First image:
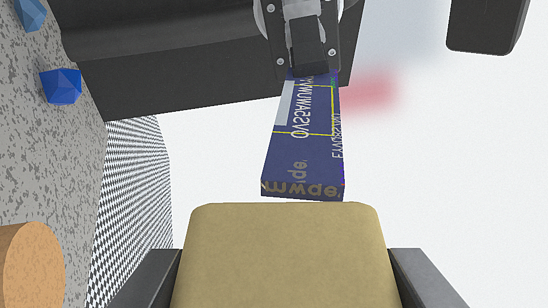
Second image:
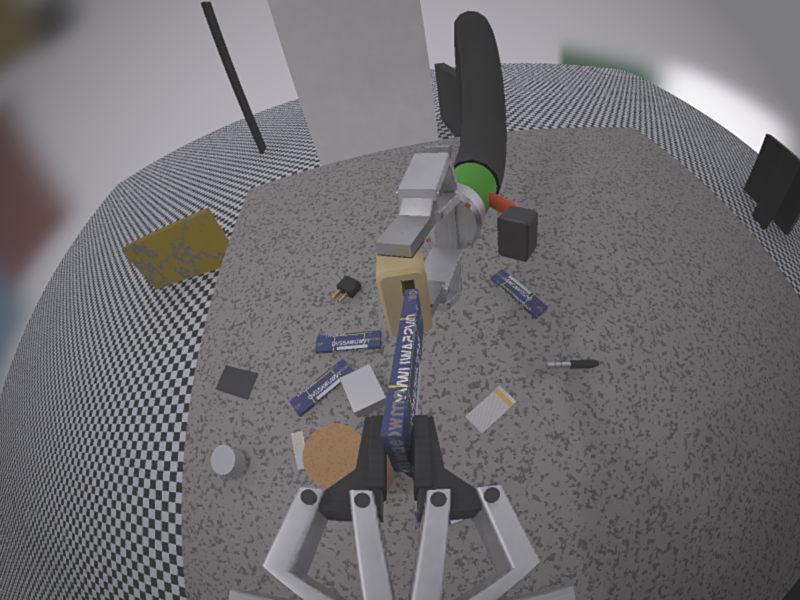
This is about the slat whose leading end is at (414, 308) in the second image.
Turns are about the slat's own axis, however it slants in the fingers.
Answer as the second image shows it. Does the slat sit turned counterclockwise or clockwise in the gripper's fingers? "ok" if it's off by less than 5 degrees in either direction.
counterclockwise
